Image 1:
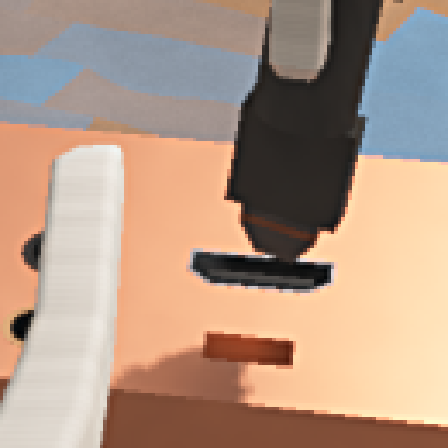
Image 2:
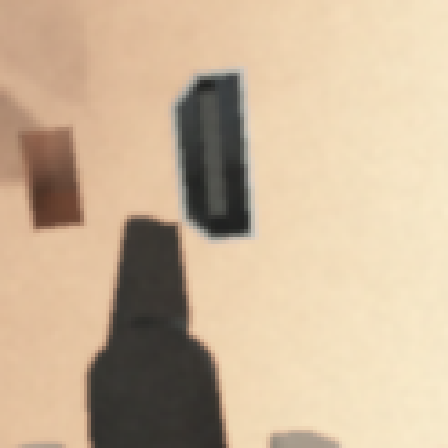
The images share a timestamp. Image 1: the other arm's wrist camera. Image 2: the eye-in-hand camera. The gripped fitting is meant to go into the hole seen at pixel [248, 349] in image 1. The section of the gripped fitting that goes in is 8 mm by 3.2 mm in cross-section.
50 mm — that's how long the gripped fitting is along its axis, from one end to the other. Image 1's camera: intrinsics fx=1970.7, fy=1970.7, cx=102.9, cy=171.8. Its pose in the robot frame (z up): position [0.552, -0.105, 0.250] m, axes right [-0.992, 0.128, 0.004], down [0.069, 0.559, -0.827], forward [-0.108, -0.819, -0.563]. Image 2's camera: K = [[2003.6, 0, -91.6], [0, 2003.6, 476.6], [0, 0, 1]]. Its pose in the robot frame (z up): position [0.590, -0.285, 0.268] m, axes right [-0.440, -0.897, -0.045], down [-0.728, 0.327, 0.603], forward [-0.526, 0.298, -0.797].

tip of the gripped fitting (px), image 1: [275, 253]
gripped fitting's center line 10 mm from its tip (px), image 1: [292, 172]
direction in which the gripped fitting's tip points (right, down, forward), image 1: [-0.11, 0.81, 0.57]
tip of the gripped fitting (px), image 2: [137, 236]
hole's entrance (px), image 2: [52, 179]
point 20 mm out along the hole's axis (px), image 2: [55, 312]
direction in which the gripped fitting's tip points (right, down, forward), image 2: [0.02, -0.68, 0.73]
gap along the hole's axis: 7.6 mm
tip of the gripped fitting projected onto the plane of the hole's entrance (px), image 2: [132, 188]
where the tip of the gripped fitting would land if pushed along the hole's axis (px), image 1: [271, 312]

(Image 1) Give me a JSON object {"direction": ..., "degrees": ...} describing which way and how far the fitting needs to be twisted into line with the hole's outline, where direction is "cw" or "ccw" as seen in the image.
{"direction": "ccw", "degrees": 12.6}

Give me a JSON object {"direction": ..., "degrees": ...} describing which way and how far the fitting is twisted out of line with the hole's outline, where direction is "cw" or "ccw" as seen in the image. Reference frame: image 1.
{"direction": "cw", "degrees": 12.6}

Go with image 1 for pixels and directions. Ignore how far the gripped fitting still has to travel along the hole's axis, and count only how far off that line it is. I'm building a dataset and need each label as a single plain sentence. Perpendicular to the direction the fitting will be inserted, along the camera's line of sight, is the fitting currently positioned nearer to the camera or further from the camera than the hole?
It is positioned further from the camera.

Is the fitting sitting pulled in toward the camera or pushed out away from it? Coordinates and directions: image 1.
Pushed out away from the camera, 6.3 mm.

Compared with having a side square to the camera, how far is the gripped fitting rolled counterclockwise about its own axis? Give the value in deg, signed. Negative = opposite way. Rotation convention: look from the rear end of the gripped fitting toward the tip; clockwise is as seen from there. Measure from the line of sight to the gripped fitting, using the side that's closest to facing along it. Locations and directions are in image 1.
-10.9

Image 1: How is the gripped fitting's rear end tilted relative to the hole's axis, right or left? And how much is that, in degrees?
6.1° right
